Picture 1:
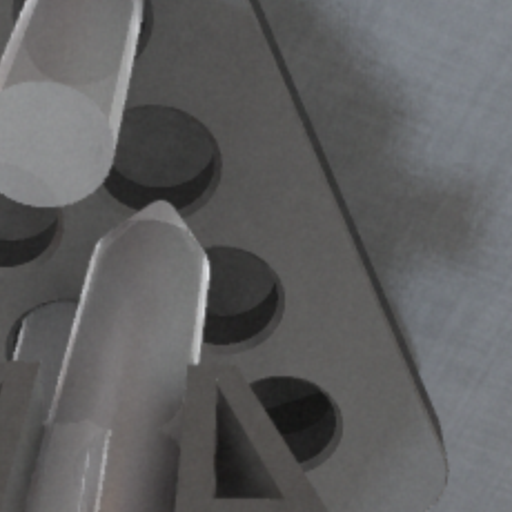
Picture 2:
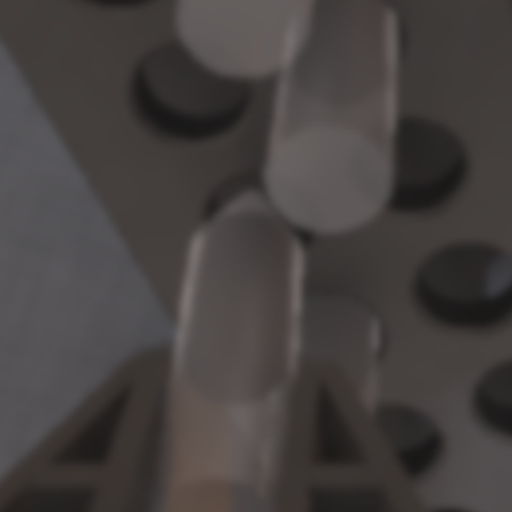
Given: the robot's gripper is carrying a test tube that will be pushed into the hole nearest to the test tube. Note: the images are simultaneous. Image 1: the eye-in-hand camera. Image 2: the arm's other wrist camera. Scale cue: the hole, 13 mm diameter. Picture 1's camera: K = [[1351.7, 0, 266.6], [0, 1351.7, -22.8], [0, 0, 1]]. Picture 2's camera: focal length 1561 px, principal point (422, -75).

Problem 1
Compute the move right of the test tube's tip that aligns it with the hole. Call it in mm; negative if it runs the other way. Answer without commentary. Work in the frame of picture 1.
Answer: -1.4
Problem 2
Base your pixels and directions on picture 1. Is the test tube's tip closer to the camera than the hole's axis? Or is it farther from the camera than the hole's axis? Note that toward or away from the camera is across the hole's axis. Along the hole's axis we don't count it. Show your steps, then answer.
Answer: Picture 1: leading end at (161, 212), hole at (154, 165)
Picture 2: leading end at (252, 201), hole at (262, 222)
Let g be the gap along the axis, d the offset away from picture 1's camera, and s the offset to the right in picture 1
s ≈ 1.4 mm
In picture 1 it looks 5.0 mm out along the axis: 0.49 g + 0.87 d - 0.01 s = 5.0
In picture 2 it looks -2.2 mm out along the axis: 0.58 g - 0.81 d + 0.04 s = -2.2
Solving: g = 2.3 mm, d = 4.5 mm
Answer: Farther
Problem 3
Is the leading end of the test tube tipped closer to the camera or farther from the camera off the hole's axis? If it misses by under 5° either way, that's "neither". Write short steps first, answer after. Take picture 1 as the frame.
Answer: If it were straight, the test tube would be seen about 31° from end-on
It's seen about 33° from end-on
Its rear end leans 33 - 31 = 2° farther from the camera, so its leading end points closer to the camera
Answer: neither
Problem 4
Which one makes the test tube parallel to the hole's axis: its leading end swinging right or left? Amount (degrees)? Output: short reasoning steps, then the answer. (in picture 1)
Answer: Leading end at (161, 212)
30 mm back along its center line: (125, 396)
If it were straight, that would be at (138, 391)
The difference has a component of 12.9 px left
At about 11.41 px/mm, that's 12.9 / 11.41 = 1.1 mm
Its rear end leans asin(1.1 / 30) = 2° that way, so its leading end points right
Answer: Left, 2°
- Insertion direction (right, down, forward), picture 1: [-0.01, -0.36, 0.93]
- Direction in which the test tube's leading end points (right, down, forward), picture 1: [0.03, -0.38, 0.93]
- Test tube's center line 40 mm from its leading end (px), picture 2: (226, 443)
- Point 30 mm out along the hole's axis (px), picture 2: (235, 396)
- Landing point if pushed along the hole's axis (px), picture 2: (254, 190)
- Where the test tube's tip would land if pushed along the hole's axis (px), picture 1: (162, 201)
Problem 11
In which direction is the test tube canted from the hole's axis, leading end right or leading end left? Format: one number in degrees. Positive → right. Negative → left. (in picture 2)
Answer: -2
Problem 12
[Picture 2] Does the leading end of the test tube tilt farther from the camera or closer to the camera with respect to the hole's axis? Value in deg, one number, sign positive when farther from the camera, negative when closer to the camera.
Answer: +1
